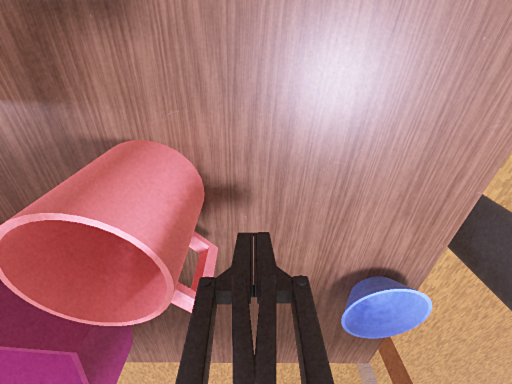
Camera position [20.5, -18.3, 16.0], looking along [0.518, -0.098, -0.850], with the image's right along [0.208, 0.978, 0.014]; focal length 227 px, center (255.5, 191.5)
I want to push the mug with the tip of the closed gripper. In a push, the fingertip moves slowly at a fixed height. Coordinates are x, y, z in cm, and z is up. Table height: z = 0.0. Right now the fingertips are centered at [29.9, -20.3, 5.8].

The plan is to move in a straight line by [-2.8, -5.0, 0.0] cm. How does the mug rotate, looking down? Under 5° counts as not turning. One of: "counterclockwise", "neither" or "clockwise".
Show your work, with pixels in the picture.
The push goes from [253, 238] to [155, 216].
In the picture, it goes mostly left.
The center of mass is at [140, 222]. Projected to the push's height, it's at [125, 245].
The push's line passes above the center of mass.
Pushing left, above the center of mass, turns it counterclockwise.
Answer: counterclockwise
